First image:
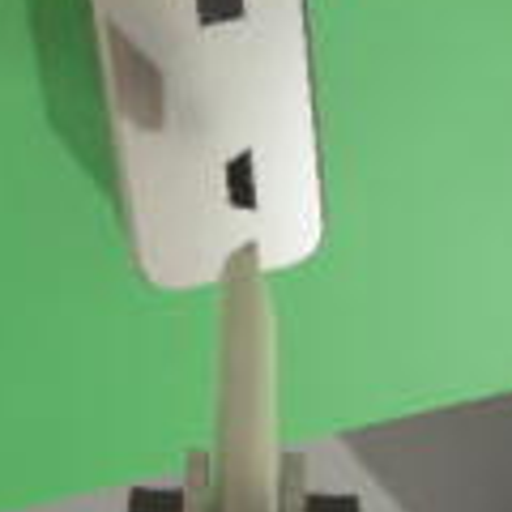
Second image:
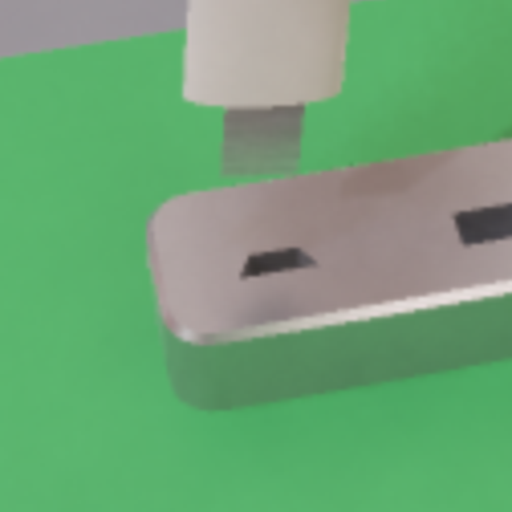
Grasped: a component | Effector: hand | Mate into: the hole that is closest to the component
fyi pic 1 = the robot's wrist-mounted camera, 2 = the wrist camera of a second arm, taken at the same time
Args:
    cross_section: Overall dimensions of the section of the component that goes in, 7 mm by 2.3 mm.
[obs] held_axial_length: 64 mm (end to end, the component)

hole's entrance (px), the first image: [240, 182]
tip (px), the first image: [247, 271]
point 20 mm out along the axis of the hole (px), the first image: [298, 324]
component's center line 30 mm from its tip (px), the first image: [242, 484]
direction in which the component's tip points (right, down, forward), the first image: [-0.01, -0.48, 0.88]
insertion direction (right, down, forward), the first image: [-0.25, -0.56, 0.79]
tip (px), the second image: [256, 168]
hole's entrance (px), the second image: [276, 261]
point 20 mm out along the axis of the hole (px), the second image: [270, 114]
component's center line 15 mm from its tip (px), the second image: [268, 22]
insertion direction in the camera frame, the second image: [0.06, 0.71, 0.70]
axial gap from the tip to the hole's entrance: 10.8 mm
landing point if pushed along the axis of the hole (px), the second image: [260, 245]
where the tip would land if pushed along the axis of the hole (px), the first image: [218, 197]

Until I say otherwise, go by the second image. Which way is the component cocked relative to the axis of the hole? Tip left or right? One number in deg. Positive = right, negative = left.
-6

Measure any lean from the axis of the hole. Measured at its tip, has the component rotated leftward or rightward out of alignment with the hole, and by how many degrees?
Leftward, 6°

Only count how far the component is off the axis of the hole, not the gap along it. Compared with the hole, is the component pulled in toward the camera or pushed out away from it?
Pushed out

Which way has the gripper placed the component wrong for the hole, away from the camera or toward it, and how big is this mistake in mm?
Away from the camera, 1.9 mm.

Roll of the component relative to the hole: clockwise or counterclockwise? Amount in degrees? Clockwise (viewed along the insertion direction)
0°

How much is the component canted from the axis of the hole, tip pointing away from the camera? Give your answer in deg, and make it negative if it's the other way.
-15

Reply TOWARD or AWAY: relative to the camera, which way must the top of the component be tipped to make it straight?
TOWARD
